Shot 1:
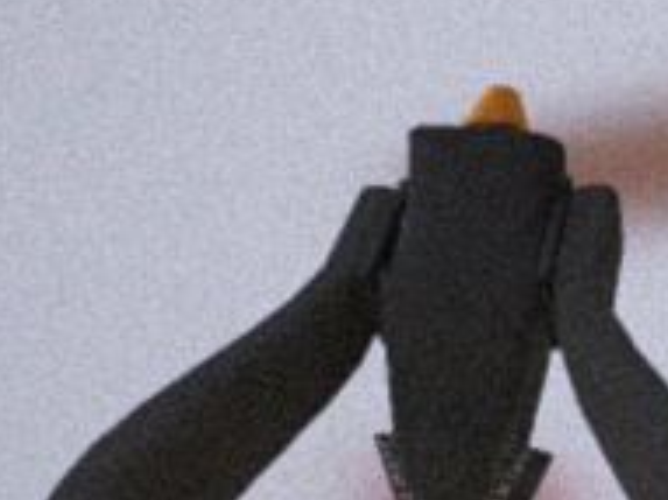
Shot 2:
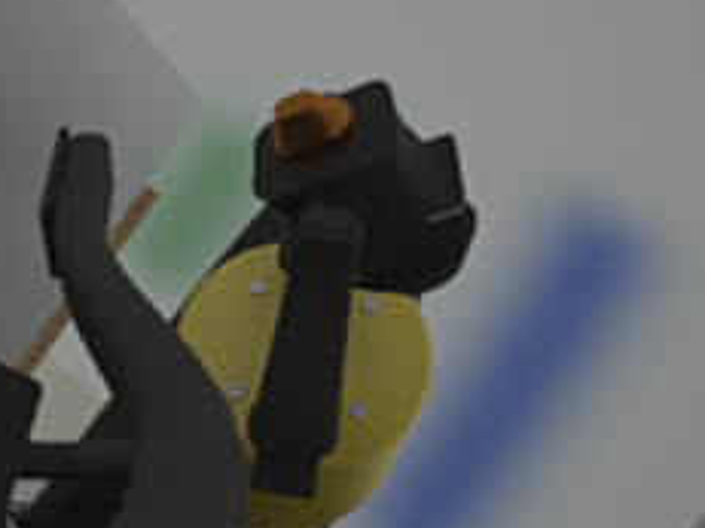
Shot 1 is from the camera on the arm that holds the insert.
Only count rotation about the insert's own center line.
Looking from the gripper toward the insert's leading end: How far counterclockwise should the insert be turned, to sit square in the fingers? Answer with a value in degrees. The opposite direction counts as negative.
9
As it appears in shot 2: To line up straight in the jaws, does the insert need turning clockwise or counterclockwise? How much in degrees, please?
9° clockwise
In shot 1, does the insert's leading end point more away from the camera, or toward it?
Away
